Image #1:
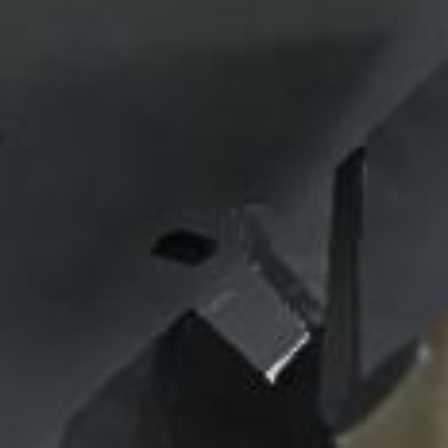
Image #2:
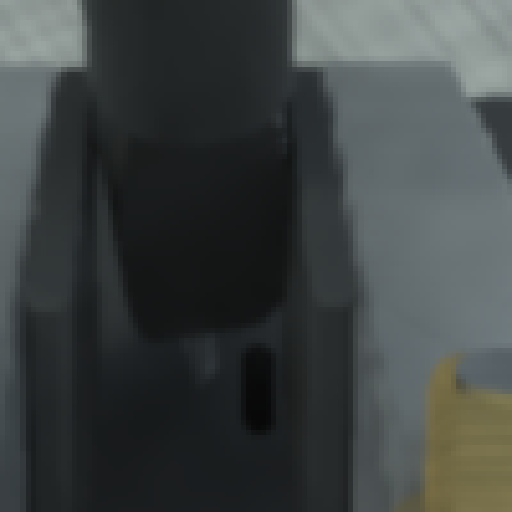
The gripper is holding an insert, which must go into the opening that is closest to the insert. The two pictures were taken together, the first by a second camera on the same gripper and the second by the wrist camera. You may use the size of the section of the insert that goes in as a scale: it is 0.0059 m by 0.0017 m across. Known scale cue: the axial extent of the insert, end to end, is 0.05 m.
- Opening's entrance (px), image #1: (186, 248)
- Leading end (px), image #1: (246, 209)
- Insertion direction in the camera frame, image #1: [-0.62, -0.68, 0.39]
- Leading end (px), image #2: (198, 368)
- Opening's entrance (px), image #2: (258, 389)
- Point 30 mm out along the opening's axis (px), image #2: (269, 76)
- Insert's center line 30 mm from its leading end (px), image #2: (184, 38)
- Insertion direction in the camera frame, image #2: [-0.07, 0.69, 0.72]
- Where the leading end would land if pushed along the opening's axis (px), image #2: (198, 370)
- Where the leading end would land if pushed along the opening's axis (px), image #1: (244, 206)
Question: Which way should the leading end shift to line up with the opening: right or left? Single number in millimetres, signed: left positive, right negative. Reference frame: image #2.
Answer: -3.6
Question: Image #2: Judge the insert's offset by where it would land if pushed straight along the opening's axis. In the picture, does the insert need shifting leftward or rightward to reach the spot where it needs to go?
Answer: It needs shifting rightward.
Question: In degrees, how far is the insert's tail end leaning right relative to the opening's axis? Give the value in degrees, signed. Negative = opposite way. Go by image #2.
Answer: -1.6
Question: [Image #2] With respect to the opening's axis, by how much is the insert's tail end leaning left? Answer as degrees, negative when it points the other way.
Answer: +1.6
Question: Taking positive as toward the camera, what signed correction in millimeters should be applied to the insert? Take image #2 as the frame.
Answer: +1.3 mm
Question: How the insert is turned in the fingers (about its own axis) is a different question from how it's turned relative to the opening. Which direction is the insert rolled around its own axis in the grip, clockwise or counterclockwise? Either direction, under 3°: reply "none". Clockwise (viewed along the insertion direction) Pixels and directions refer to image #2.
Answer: Counterclockwise
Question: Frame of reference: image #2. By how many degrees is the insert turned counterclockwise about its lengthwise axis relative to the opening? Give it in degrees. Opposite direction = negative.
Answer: +9.5
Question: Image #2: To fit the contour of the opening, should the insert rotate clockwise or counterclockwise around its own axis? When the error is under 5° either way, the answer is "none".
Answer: Clockwise
